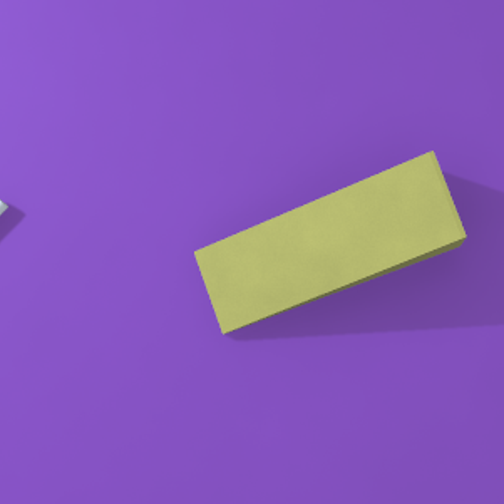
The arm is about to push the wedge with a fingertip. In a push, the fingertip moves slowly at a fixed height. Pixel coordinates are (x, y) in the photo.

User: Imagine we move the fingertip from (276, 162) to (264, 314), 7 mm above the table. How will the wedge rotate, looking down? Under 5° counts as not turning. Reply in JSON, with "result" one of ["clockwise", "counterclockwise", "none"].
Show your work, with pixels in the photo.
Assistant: In the photo, it goes mostly down.
The center of mass is at (359, 234).
The push's line passes left of the center of mass.
Pushing down, left of the center of mass, turns it counterclockwise.
Answer: {"result": "counterclockwise"}
